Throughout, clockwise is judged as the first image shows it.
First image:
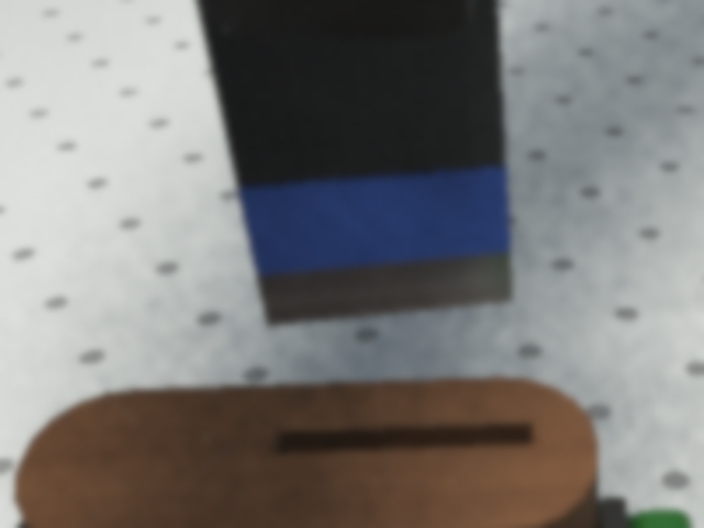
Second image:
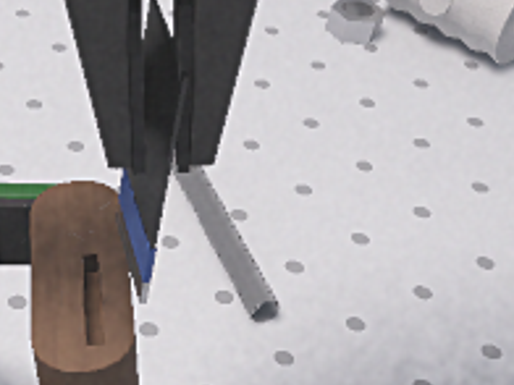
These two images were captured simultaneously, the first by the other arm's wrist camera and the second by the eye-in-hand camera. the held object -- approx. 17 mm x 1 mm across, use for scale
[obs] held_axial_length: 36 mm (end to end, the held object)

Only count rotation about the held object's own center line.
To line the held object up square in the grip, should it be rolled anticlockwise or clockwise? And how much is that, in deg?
11 degrees clockwise
